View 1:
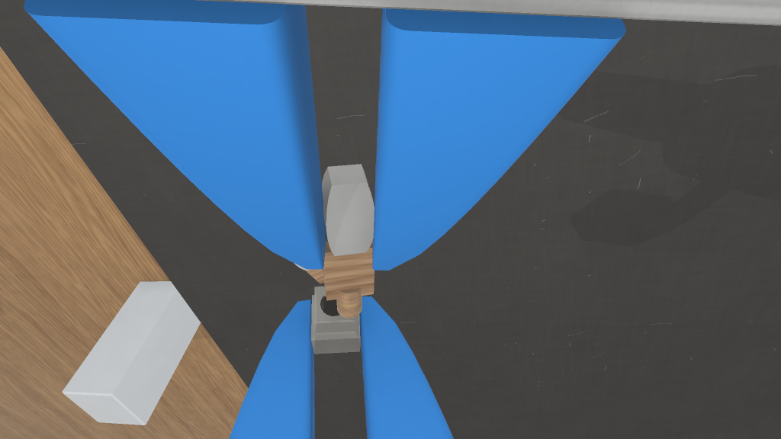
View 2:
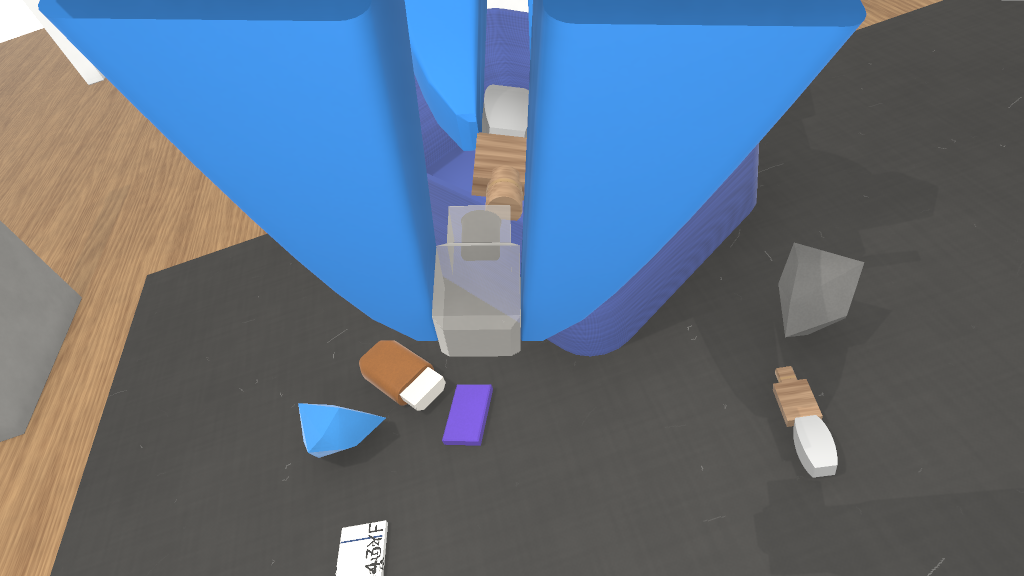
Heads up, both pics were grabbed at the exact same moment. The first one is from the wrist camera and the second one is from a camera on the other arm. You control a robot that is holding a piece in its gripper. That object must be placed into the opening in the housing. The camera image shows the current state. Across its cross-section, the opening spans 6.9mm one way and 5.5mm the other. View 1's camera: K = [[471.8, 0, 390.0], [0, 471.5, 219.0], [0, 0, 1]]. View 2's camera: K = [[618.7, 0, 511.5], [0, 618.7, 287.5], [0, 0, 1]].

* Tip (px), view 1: (349, 308)
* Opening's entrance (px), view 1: (334, 303)
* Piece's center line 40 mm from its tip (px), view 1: (347, 187)
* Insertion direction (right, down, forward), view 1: [-0.06, 0.53, 0.84]
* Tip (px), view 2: (503, 211)
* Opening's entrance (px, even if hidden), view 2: (481, 222)
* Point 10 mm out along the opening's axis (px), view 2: (482, 178)
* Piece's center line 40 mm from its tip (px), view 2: (506, 107)
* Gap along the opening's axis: 0.8 mm
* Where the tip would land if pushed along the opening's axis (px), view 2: (503, 215)
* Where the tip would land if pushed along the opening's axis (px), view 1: (349, 309)
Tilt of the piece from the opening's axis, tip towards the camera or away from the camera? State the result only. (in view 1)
Towards
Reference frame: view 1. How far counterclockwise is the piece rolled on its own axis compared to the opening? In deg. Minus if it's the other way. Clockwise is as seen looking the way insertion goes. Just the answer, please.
7
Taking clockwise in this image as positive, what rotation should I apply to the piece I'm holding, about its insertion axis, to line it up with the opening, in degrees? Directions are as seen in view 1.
+7°
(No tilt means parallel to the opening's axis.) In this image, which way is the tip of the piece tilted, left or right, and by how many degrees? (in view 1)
Left, 2 degrees
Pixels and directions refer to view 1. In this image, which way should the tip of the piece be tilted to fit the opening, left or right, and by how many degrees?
Right, 2 degrees
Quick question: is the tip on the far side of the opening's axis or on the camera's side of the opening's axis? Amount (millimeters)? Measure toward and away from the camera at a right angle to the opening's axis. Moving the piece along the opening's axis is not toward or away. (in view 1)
Camera's side, 2.3 mm
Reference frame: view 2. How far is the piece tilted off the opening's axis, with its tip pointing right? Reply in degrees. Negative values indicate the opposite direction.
-1
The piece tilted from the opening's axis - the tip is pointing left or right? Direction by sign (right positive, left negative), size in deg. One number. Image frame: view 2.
-1
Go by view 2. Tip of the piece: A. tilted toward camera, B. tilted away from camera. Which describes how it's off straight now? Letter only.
A
